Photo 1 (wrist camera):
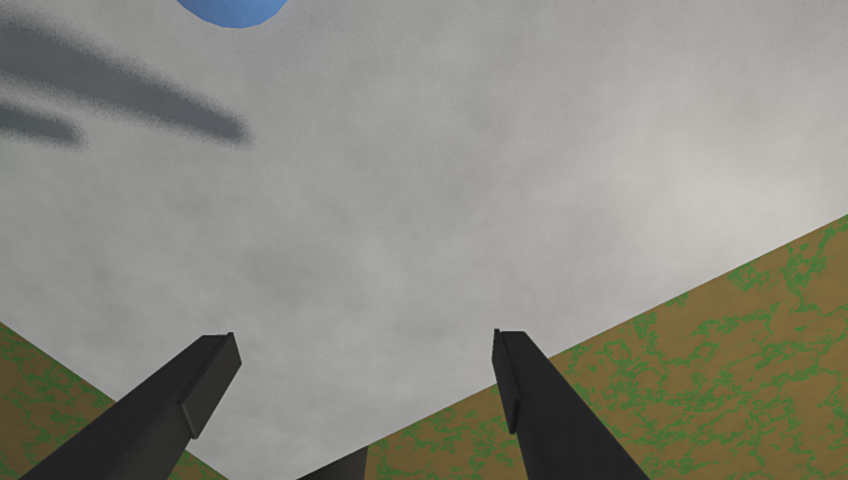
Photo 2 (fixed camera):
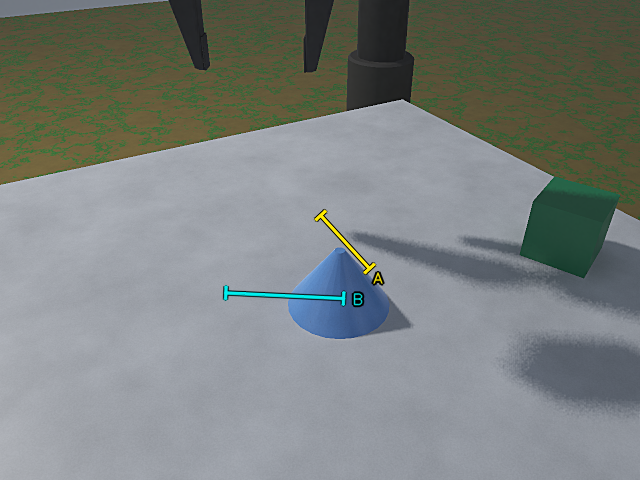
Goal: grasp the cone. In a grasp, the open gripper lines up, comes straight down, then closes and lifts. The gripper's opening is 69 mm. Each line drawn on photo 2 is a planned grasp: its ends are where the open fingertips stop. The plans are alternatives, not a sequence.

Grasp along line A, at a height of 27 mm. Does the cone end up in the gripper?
No

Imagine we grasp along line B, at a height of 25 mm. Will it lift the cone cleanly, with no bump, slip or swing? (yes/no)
no
